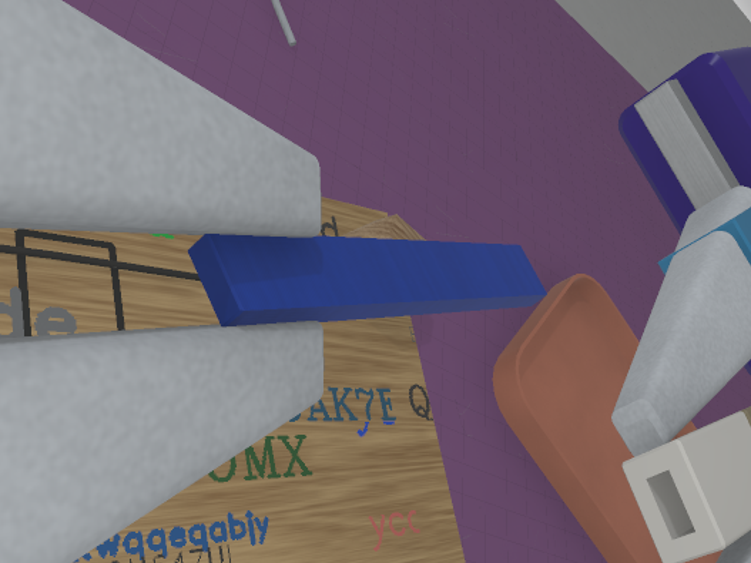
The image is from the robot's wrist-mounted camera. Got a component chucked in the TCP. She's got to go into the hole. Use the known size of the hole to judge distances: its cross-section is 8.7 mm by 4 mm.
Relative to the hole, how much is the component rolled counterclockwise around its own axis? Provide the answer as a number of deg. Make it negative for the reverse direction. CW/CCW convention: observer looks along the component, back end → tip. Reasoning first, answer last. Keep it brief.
Across its tip, its midline runs from (513, 251) to (540, 300)
Matched to the hole, that would run from (515, 249) to (537, 302)
So it's rolled about 6° counterclockwise
Answer: 6
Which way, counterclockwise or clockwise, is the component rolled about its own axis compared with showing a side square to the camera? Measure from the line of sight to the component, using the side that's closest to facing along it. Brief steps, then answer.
Across its tip, its midline runs from (513, 251) to (540, 300)
Square to the camera, that would run from (526, 246) to (526, 304)
So it's rolled about 32° counterclockwise
Answer: Counterclockwise
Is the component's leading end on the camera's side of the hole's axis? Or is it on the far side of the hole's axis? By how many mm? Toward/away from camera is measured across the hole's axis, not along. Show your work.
Tip at (526, 275), hole at (670, 504)
Gap along the axis ≈ 11.3 mm
Pushed straight in, it lands at (576, 270)
Its miss has a component of 19.8 px away from the camera
Scale that way ≈ 5.98 px/mm
Offset = 19.8 / 5.98 = 3.3 mm
Answer: Far side, 3.3 mm
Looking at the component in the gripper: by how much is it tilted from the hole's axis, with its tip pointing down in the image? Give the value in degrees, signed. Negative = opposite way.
1
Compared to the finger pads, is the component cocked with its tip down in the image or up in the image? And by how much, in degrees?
0 deg
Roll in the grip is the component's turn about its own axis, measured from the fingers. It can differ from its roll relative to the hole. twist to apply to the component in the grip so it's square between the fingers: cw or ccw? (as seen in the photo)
cw
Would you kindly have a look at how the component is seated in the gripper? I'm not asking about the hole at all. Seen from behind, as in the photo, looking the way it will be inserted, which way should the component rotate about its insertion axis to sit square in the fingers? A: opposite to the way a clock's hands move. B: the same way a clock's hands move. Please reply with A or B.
B
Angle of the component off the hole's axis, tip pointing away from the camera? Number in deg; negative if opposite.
9
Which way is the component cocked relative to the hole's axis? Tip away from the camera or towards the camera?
Away
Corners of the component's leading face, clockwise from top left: (504, 257), (521, 244), (548, 294), (531, 306)
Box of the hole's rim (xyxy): [646, 469, 695, 540]
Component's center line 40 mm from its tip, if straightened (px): (258, 304)
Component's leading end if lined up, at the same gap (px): (625, 530)
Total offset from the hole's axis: 34.6 mm
